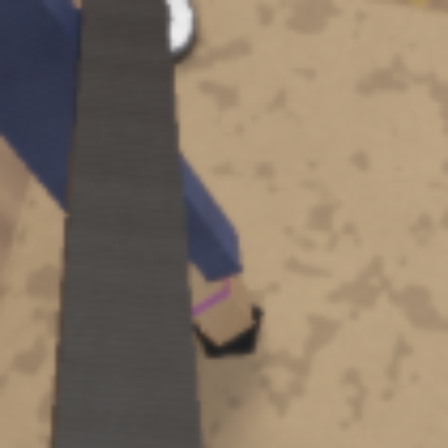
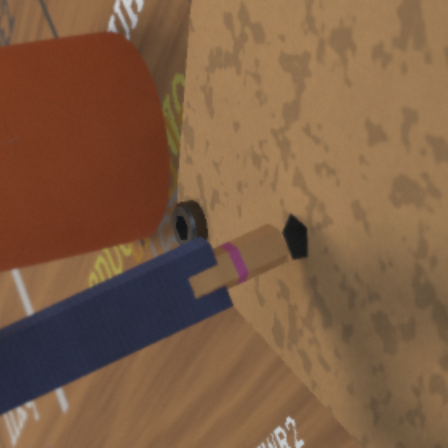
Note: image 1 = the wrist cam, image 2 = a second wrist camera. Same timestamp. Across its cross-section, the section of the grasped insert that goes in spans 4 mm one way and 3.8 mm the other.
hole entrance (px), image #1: (228, 325)
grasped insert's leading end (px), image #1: (225, 315)
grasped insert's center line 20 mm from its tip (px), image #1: (100, 153)
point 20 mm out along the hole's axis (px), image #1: (204, 200)
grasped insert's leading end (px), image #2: (279, 242)
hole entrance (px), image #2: (295, 238)
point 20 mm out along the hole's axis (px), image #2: (97, 284)
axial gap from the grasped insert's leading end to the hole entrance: 1.7 mm
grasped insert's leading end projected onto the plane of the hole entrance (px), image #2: (295, 238)
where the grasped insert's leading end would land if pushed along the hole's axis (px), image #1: (227, 325)

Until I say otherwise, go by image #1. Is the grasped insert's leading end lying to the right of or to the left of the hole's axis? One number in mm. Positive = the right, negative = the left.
0.0

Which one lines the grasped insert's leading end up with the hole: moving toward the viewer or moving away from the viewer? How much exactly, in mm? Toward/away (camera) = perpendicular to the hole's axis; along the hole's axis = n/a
0.1 mm toward

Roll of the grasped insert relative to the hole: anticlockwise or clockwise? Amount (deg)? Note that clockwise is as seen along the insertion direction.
21.5° anticlockwise

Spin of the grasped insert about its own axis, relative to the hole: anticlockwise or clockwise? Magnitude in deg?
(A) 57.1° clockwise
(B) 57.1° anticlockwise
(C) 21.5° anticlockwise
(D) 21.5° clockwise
C

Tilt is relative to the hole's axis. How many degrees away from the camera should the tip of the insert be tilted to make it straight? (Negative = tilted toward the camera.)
10.4°

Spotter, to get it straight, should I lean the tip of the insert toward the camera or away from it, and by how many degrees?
Away from the camera, 10.4°

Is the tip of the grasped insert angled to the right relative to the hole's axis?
yes

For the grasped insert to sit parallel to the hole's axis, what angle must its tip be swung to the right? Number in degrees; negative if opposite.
-14.6
